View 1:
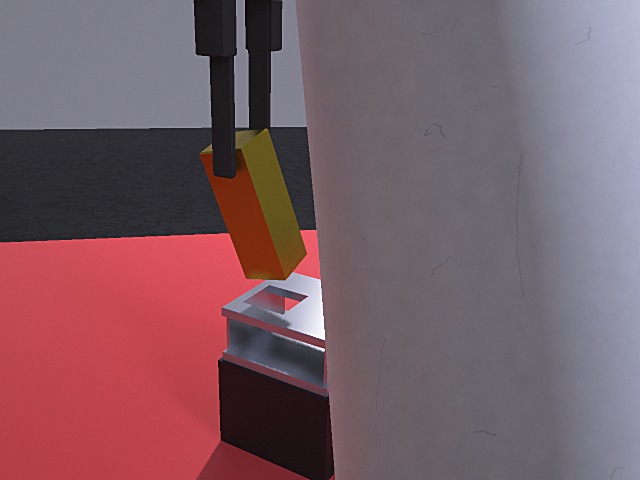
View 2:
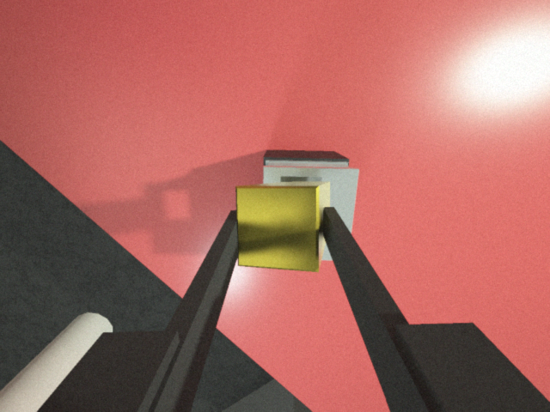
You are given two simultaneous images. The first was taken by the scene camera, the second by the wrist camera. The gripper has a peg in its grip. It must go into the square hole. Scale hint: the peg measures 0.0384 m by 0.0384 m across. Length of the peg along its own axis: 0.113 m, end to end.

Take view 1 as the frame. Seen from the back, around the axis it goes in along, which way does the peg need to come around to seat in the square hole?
Clockwise

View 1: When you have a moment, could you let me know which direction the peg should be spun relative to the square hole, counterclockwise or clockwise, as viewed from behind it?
Clockwise

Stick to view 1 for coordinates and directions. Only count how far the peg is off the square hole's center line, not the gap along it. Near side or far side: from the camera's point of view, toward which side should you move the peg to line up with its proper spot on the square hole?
Near side

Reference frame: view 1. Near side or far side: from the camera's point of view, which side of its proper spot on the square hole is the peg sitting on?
Far side

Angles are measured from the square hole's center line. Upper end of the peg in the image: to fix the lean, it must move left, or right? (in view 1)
right

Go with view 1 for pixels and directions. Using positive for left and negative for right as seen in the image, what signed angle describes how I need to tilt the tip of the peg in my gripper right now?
17°

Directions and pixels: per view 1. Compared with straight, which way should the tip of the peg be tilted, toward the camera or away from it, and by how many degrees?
Toward the camera, 6°

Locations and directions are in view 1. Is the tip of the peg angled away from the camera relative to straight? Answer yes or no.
yes

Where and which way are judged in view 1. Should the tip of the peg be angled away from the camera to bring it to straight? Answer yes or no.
no
